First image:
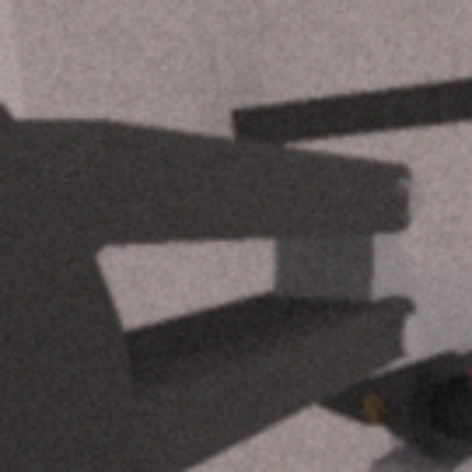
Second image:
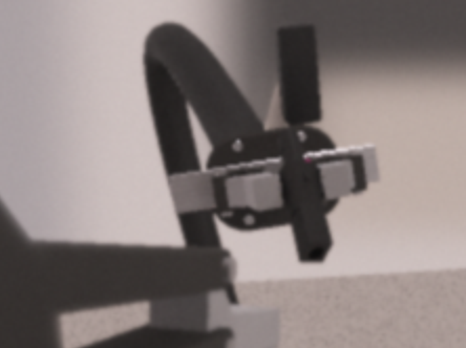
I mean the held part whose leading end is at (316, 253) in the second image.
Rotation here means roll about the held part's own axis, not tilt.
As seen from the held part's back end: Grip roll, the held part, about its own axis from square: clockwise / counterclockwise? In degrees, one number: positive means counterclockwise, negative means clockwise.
18
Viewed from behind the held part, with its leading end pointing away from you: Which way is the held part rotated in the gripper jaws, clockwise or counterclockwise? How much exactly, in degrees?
Counterclockwise, 18°
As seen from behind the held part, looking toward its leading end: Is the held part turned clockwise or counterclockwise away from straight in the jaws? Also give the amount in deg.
Counterclockwise, 18°
